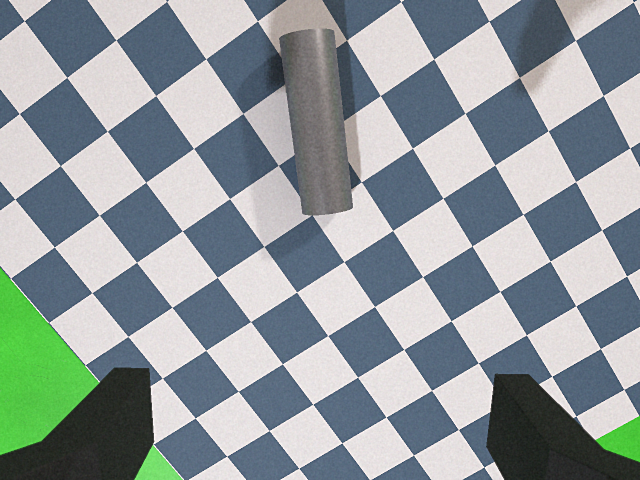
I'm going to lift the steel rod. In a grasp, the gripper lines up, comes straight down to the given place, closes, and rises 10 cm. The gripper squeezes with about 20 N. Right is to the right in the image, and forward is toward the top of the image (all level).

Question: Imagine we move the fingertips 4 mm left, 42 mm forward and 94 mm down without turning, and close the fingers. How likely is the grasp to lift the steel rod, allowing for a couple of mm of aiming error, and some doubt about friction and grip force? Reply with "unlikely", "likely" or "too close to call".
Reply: likely
